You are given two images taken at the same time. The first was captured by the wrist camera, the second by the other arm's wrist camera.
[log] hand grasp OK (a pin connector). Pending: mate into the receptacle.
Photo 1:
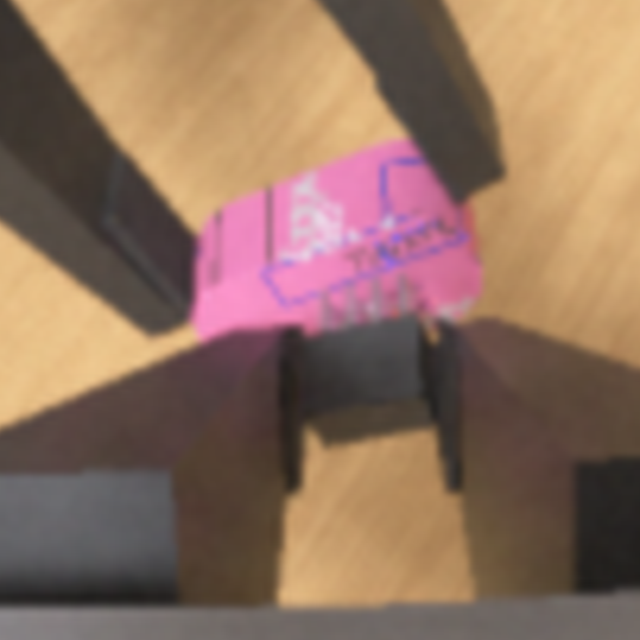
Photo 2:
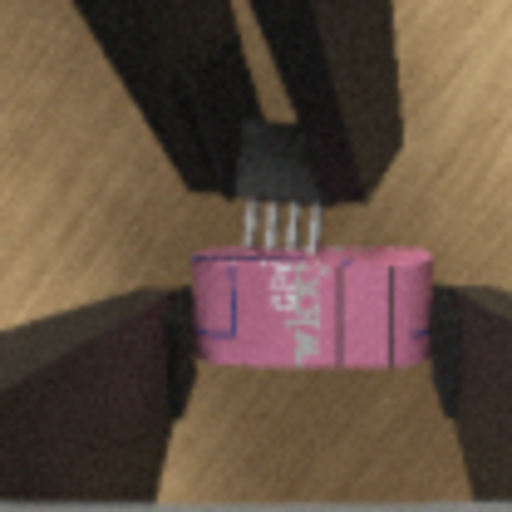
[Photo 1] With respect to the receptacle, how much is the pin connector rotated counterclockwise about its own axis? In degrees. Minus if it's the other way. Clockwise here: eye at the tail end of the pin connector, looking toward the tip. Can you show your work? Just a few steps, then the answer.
Across its tip, its midline runs from (325, 299) to (410, 281)
Matched to the receptacle, that would run from (327, 302) to (408, 278)
So it's rolled about 6° clockwise
Final answer: -6

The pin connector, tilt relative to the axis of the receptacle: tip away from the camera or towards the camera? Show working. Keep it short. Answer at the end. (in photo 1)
Tip at (367, 290)
20 mm back along its center line: (370, 422)
If it were straight, that would be at (374, 403)
The difference has a component of 20.8 px away from the camera
At about 5.64 px/mm, that's 20.8 / 5.64 = 3.7 mm
Its tail end leans asin(3.7 / 20) = 11° that way, so its tip points towards the camera
Final answer: towards

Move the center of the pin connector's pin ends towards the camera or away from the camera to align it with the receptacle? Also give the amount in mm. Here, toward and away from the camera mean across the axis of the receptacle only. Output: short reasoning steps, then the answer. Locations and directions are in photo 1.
Photo 1: tip at (367, 290), receptacle at (384, 309)
Photo 2: tip at (282, 250), receptacle at (283, 251)
Let g be the gap along the axis, d the offset away from photo 1's camera, and s the offset to the right in photo 1
s ≈ -2.1 mm
In photo 1 it looks -2.6 mm out along the axis: 0.69 g + 0.73 d + 0.01 s = -2.6
In photo 2 it looks 0.2 mm out along the axis: 0.99 g + 0.13 d + 0.07 s = 0.2
Solving: g = 0.9 mm, d = -4.4 mm
Final answer: 4.4 mm away

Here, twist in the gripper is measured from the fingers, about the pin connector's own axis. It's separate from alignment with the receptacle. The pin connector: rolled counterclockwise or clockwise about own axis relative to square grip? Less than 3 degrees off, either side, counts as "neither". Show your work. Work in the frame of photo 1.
Across its tip, its midline runs from (325, 299) to (410, 281)
Square in the fingers, that would run from (322, 291) to (412, 289)
So it's rolled about 18° counterclockwise
Final answer: counterclockwise
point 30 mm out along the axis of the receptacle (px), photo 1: (396, 484)
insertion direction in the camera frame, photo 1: [-0.03, -0.70, 0.72]
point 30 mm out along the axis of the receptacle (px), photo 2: (281, 69)
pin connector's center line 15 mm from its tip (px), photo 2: (291, 157)
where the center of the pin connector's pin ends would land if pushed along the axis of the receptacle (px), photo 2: (282, 255)
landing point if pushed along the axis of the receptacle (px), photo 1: (367, 285)

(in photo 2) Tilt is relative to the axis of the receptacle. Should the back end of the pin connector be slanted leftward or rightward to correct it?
It should be slanted leftward.
